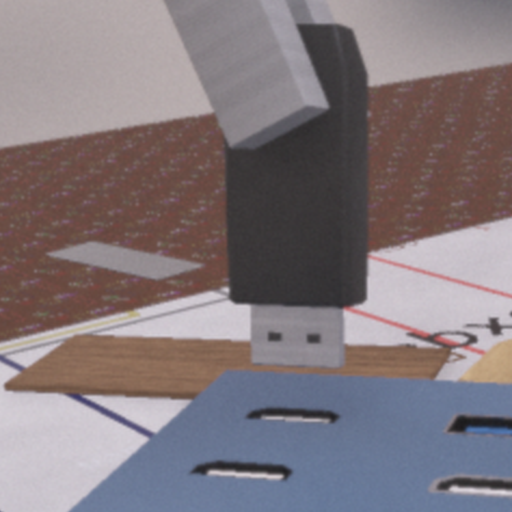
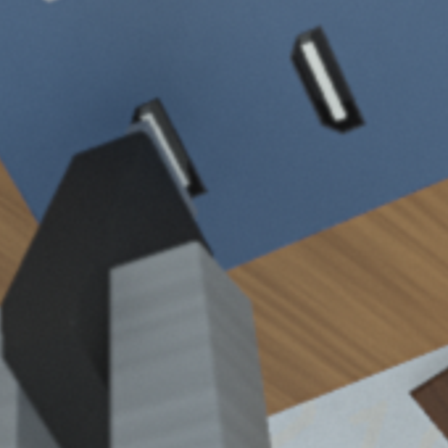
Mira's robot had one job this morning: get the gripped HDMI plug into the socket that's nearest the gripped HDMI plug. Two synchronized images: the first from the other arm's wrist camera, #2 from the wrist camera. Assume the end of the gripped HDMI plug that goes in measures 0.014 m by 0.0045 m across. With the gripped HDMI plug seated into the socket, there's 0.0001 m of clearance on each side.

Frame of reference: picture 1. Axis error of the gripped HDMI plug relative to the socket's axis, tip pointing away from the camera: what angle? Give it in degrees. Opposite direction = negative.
-10.7
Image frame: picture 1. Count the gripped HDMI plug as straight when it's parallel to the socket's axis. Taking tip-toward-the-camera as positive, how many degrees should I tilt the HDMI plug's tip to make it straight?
-10.7 degrees
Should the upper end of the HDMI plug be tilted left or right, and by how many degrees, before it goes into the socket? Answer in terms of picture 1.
Left, 4.2 degrees
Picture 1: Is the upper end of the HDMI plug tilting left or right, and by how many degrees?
Right, 4.2 degrees
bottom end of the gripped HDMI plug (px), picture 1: (299, 365)
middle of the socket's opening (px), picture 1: (294, 414)
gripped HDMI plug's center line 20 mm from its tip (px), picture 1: (297, 226)
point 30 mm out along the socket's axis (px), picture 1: (276, 215)
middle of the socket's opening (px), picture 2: (165, 153)
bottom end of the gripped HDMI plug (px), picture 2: (157, 170)
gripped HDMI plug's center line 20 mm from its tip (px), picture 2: (125, 256)
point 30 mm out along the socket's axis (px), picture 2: (166, 263)
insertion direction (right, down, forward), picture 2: [0.03, -0.53, 0.85]
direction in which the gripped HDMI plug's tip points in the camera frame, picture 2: [0.21, -0.59, 0.78]
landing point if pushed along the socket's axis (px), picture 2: (157, 145)
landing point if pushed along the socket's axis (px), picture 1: (303, 414)
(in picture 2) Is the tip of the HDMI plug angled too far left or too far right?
Too far right
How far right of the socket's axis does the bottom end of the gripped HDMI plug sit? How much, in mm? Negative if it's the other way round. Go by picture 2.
-0.9
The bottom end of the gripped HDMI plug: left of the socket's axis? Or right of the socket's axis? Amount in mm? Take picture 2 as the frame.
0.9 mm left
